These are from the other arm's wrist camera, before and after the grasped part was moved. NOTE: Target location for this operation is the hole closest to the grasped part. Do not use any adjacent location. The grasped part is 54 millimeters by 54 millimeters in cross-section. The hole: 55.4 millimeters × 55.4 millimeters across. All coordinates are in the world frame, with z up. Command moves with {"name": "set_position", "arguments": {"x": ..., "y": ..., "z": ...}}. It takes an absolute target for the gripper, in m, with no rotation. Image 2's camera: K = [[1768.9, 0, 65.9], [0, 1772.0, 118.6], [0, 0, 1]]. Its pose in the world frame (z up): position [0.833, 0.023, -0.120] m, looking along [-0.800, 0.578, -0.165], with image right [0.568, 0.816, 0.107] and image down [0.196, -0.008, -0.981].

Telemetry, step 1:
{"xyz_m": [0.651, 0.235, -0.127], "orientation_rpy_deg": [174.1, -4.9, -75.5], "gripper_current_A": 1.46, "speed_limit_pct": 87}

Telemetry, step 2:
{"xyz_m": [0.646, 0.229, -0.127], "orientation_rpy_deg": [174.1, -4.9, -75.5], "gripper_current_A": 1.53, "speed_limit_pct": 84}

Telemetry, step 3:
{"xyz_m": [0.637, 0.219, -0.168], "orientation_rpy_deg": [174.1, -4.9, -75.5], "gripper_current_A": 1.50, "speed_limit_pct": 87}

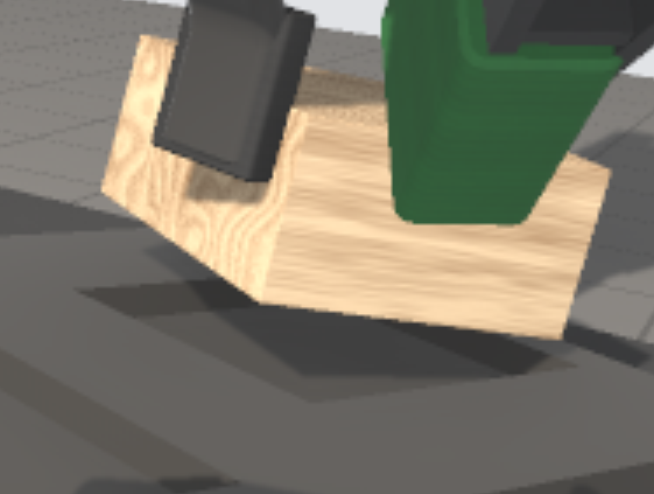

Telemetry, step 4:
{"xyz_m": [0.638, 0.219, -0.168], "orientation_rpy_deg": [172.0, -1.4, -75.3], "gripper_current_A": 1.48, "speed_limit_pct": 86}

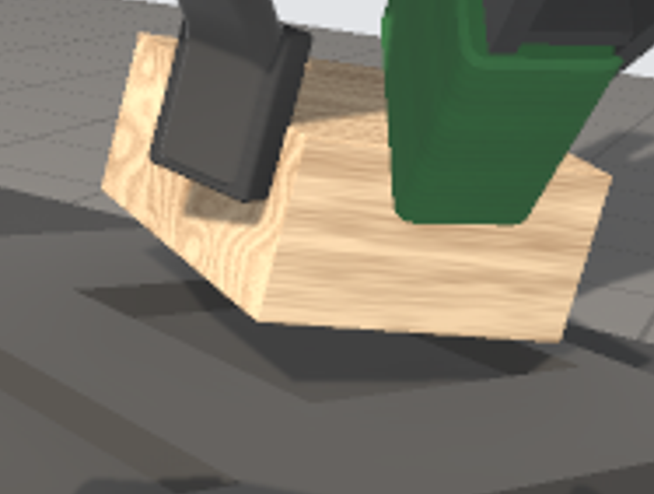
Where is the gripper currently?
[0.638, 0.219, -0.168]
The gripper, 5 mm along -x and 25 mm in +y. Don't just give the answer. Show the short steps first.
Now at [0.638, 0.219, -0.168]
Move by [-0.005, 0.025, 0.000]
x: 0.638 - 0.005 = 0.633
y: 0.219 + 0.025 = 0.244
z: -0.168 + 0.000 = -0.168
Answer: {"name": "set_position", "arguments": {"x": 0.633, "y": 0.244, "z": -0.168}}
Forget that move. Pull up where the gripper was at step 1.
[0.651, 0.235, -0.127]
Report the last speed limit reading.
86%
